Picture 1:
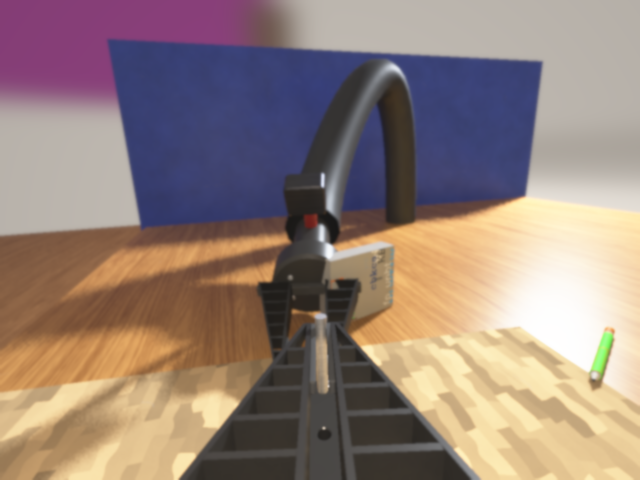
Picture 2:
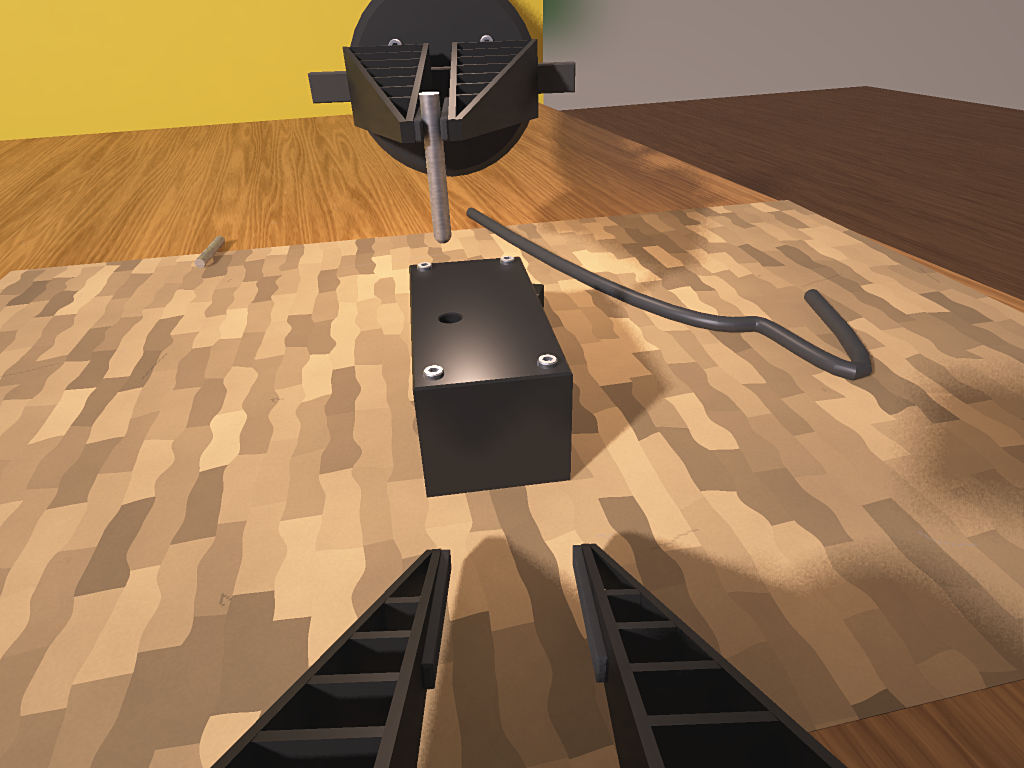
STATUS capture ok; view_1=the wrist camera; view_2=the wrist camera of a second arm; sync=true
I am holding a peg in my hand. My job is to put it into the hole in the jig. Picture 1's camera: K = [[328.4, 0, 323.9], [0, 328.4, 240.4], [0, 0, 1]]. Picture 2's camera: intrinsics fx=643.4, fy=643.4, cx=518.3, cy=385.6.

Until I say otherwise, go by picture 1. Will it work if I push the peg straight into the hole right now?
Yes. It's lined up and straight, so push it straight in.
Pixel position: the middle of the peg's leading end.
(322, 392)
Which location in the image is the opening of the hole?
(324, 433)
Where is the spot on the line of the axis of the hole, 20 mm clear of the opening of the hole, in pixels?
(322, 398)
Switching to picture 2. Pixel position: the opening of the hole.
(450, 317)
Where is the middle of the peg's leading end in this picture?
(443, 243)
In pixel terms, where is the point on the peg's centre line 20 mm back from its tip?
(436, 169)
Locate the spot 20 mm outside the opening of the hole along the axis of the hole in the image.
(444, 253)
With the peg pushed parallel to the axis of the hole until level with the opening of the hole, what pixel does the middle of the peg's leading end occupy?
(449, 317)
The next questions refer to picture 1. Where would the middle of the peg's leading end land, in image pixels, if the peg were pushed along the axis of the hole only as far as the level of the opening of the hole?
(324, 434)
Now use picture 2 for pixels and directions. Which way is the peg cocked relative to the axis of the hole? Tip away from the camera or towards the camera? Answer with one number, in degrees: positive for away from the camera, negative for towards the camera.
0
